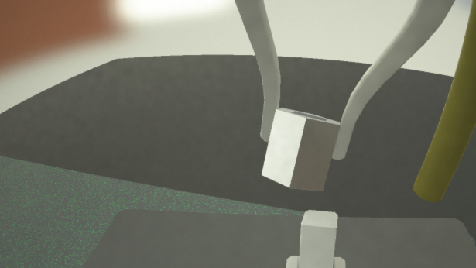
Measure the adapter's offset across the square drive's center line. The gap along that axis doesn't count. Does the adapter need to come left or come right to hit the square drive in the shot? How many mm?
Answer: Right, 10.7 mm
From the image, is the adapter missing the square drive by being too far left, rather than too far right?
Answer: Yes
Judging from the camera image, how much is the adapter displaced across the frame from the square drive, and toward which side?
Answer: 10.7 mm toward the left
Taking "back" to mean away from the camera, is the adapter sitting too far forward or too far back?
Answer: too far back
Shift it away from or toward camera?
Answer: Toward
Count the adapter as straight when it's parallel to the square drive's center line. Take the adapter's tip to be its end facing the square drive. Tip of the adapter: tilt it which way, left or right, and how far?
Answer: 11° to the right
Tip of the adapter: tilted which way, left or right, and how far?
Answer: 11° to the left
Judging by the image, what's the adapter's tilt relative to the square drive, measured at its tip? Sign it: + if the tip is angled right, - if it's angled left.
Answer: -11°
